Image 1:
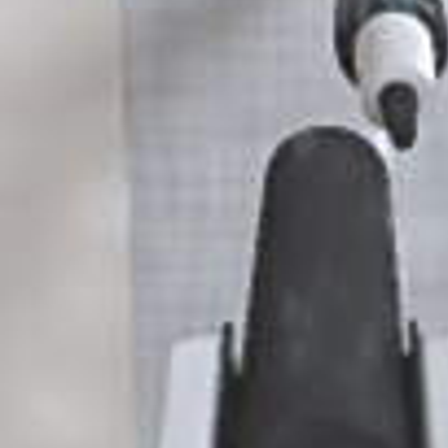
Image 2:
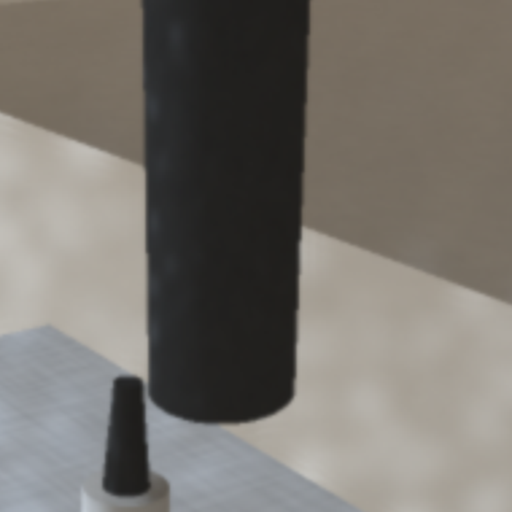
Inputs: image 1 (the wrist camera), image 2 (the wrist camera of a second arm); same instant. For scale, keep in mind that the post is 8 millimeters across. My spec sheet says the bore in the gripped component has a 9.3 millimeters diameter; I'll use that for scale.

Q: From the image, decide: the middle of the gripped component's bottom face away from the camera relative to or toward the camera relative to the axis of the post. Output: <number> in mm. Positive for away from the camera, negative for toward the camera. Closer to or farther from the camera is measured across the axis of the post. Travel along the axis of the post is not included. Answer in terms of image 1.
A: +3.8
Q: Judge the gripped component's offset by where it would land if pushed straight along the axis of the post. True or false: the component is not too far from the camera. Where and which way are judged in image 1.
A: False
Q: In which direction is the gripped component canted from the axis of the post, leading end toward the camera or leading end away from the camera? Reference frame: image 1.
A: away
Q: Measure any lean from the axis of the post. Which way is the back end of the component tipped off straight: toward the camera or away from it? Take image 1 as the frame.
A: The back end is tipped toward the camera.
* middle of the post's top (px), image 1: (402, 138)
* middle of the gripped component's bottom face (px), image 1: (326, 182)
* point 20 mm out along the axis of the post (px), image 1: (414, 245)
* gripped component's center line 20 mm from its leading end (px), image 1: (324, 285)
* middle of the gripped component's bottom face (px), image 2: (221, 394)
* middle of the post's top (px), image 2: (128, 381)
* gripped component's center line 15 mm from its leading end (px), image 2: (223, 205)
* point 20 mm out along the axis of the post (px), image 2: (132, 128)
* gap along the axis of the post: 0.4 mm
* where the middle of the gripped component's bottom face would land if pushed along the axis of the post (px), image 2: (221, 398)
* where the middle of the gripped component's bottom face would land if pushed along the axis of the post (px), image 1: (326, 180)
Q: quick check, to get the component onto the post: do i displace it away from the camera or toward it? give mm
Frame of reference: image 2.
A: away from the camera, 3.0 mm
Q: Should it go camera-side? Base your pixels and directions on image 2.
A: No.
